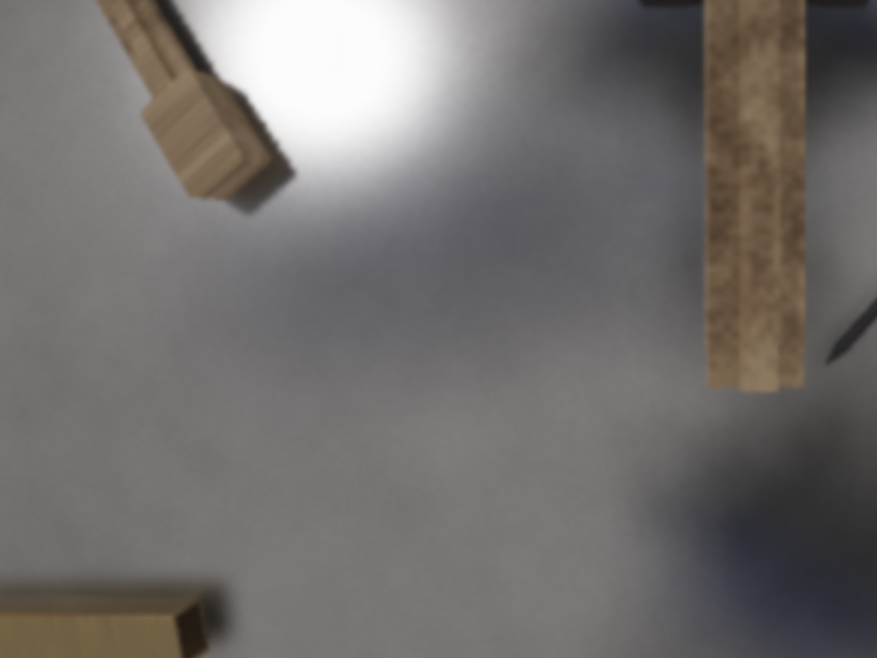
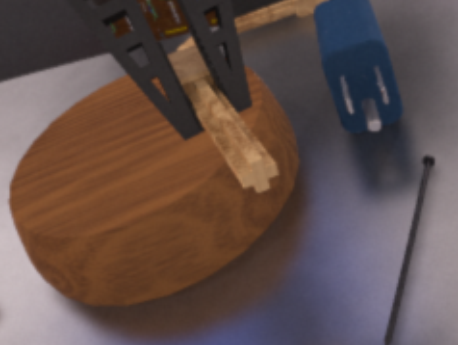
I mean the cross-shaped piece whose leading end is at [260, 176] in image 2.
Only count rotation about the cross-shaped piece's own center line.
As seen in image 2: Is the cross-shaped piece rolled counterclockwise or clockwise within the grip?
Clockwise

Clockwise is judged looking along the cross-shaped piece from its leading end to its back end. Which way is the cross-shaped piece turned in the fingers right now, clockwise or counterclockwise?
Clockwise
